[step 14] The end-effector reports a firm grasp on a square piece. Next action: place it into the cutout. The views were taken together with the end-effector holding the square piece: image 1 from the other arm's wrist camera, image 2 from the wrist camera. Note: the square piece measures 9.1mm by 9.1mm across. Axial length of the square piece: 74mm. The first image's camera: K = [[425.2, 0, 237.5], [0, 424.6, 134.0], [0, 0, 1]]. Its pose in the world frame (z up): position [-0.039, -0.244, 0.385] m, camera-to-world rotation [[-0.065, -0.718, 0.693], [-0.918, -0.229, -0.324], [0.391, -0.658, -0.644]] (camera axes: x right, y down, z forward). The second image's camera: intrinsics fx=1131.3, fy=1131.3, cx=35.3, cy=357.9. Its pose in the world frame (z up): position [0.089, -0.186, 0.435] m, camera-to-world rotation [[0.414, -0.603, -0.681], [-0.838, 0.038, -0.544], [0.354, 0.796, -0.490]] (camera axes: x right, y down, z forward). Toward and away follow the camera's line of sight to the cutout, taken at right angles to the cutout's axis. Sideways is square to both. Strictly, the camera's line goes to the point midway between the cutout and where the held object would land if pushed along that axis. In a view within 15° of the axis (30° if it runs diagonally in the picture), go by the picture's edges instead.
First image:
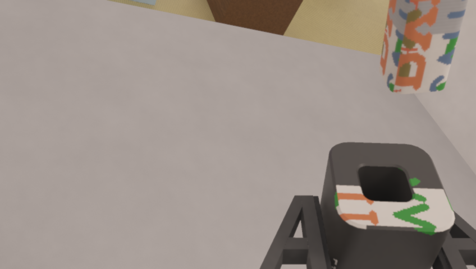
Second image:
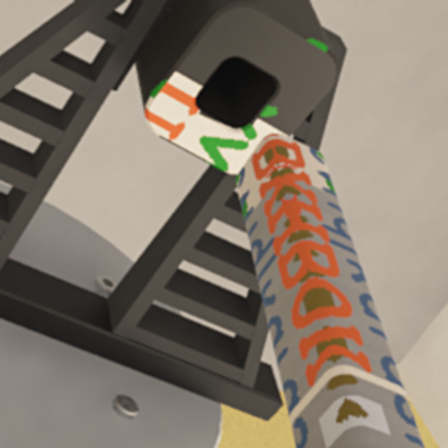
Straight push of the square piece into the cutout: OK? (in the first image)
No. Swing the square piece's tail end 4° to the right, pivoting on its tip. Twist it 6° clockwise, as seen from its tail end. Move the square piece 1.0 mm to the right and 2.7 mm toward the viewer. Then guide it straight in.

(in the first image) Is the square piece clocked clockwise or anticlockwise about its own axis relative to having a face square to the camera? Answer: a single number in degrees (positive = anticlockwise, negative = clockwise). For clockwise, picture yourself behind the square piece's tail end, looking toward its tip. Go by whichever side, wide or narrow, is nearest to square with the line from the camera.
25
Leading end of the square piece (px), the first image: (410, 78)
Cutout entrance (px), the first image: (384, 181)
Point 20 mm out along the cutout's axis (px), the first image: (409, 102)
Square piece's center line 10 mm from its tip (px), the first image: (421, 24)
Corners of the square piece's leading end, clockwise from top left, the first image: (376, 67), (426, 62), (448, 90), (392, 95)
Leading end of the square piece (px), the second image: (279, 170)
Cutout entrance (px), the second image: (236, 95)
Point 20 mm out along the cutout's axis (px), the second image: (260, 173)
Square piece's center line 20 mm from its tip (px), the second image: (305, 260)
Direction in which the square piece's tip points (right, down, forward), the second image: [0.02, -0.65, 0.76]
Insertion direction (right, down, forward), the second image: [-0.03, -0.69, 0.73]
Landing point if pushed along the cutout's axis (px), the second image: (249, 80)
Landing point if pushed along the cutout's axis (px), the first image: (382, 171)
